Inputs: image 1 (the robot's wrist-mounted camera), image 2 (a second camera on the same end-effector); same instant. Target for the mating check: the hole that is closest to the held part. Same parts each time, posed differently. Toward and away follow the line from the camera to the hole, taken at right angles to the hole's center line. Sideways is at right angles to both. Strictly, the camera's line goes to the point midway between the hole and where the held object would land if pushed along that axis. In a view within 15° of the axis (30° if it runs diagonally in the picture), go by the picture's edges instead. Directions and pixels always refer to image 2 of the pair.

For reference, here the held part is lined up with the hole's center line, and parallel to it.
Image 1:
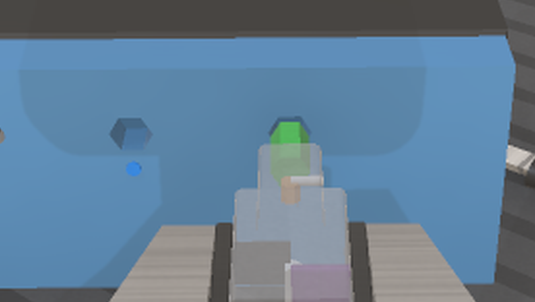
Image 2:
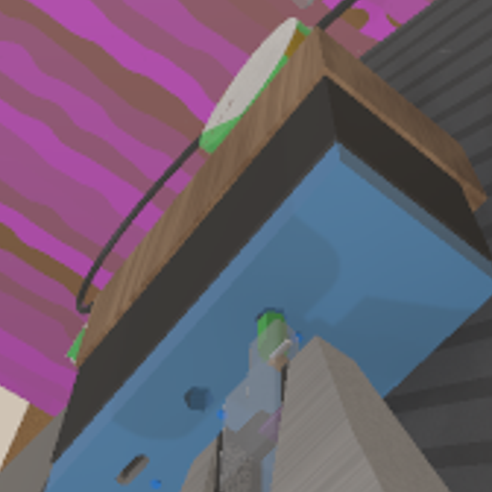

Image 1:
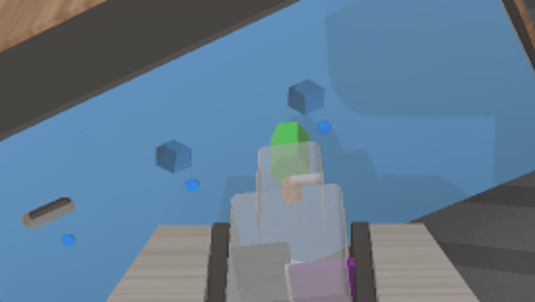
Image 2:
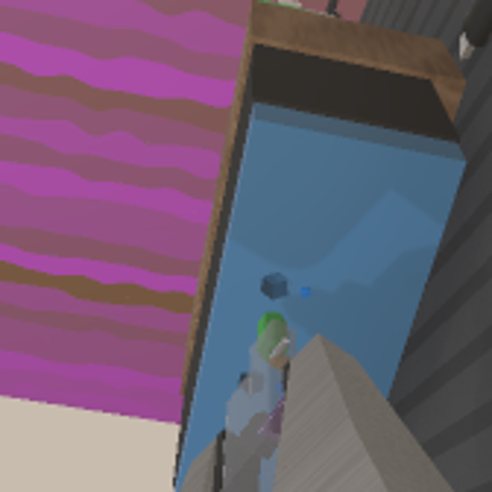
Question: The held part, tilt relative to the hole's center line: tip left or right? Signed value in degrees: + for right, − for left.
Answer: 0
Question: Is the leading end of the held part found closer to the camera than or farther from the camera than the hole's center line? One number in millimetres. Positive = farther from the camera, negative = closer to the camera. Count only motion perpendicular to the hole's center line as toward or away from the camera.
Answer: 2.4
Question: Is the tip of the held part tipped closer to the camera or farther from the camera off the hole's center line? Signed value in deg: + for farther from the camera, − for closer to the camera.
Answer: 0
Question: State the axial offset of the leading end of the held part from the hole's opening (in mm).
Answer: 8.3

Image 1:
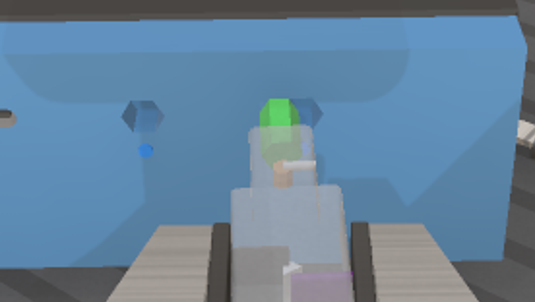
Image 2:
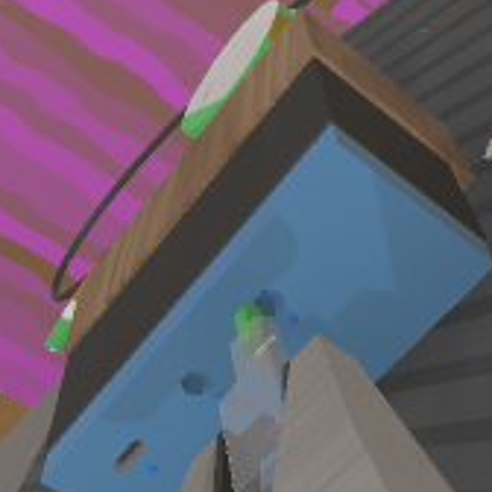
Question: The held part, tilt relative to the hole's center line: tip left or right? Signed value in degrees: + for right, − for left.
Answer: -6
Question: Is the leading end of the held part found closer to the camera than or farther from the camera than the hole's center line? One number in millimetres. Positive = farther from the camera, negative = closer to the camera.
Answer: 0.8
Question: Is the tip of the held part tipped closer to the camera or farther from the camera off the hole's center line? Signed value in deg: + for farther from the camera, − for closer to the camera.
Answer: -3
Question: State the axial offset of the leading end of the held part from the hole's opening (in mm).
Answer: 2.5

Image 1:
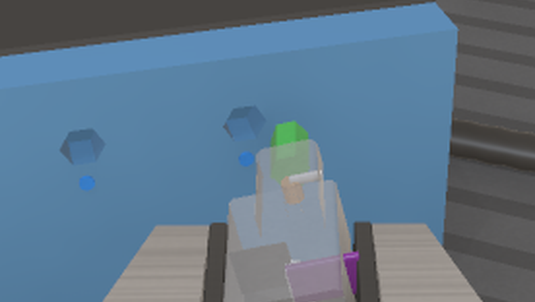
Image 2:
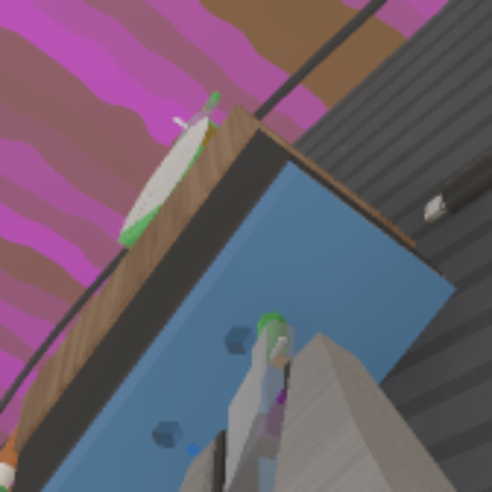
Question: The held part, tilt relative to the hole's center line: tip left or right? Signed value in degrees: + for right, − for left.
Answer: 13
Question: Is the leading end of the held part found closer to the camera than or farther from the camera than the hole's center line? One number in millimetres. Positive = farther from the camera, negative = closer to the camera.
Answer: -0.9
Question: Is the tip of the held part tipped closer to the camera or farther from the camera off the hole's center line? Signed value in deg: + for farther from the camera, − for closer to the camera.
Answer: -8
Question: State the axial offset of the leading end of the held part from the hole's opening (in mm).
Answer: 0.8
